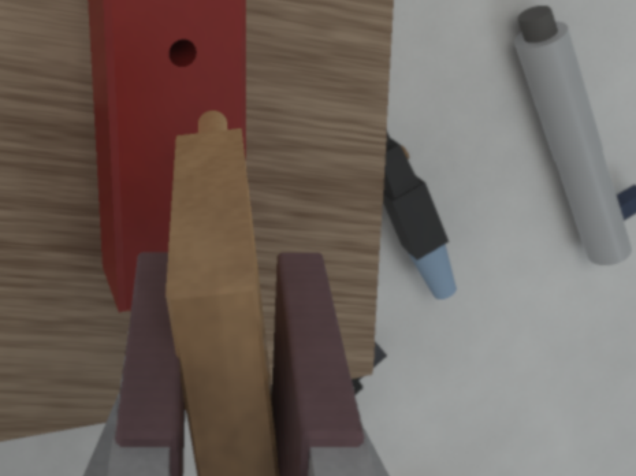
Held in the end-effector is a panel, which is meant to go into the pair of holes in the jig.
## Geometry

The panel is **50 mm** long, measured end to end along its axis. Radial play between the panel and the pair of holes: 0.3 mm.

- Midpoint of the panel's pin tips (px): x=224, y=211
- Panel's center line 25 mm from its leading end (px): x=228, y=309
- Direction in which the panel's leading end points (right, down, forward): [0.00, -0.41, 0.91]
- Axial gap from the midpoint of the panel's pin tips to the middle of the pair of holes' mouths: 19 mm
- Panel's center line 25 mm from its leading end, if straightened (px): x=280, y=288
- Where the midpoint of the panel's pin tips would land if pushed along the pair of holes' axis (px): x=193, y=169
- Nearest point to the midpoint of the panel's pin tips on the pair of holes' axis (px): x=214, y=178

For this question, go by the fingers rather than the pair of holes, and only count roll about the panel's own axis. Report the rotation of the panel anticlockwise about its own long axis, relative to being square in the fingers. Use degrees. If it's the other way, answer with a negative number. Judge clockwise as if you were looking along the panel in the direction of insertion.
7.2

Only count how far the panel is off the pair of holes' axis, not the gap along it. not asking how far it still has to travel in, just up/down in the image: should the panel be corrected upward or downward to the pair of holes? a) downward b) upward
b

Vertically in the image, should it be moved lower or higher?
Higher

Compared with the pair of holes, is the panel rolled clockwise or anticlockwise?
Anticlockwise

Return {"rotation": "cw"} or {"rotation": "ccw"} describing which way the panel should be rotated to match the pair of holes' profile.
{"rotation": "cw"}

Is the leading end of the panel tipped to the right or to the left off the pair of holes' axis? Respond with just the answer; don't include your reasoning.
Right

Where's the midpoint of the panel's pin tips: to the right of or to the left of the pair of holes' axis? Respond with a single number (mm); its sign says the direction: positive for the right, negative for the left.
2

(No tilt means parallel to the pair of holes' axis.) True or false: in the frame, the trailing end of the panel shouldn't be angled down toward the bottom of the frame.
True

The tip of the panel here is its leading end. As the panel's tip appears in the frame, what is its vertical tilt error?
Tip tilted up
